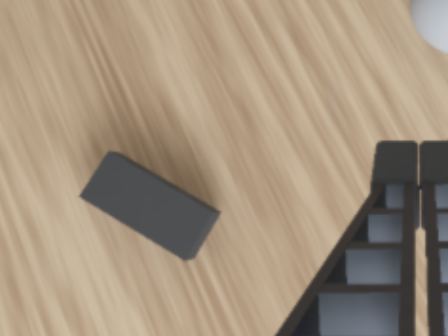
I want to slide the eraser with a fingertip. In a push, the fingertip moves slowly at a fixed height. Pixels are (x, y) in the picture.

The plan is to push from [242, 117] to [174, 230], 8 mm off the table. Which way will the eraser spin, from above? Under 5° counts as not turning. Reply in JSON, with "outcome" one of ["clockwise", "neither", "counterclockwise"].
{"outcome": "clockwise"}
